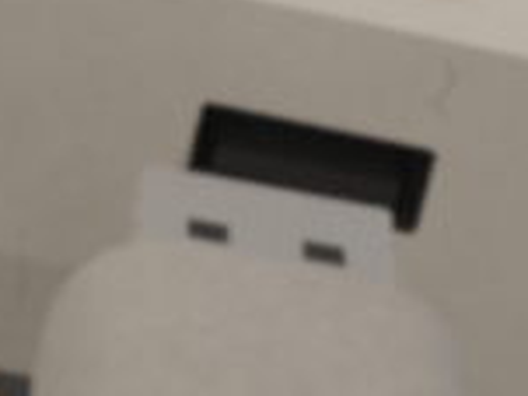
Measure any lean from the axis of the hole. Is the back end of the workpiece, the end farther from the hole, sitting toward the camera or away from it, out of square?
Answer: Toward the camera

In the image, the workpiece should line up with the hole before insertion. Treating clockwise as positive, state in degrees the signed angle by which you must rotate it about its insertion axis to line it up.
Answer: +2°

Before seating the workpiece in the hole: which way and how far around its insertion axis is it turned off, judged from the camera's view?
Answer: counterclockwise 2°

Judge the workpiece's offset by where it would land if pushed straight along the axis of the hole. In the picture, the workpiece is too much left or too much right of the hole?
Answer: Too much left

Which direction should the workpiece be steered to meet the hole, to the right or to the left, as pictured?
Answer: It should be steered to the right.

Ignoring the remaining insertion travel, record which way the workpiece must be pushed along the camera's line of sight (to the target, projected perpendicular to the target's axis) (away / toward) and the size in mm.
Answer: Away, 1 mm
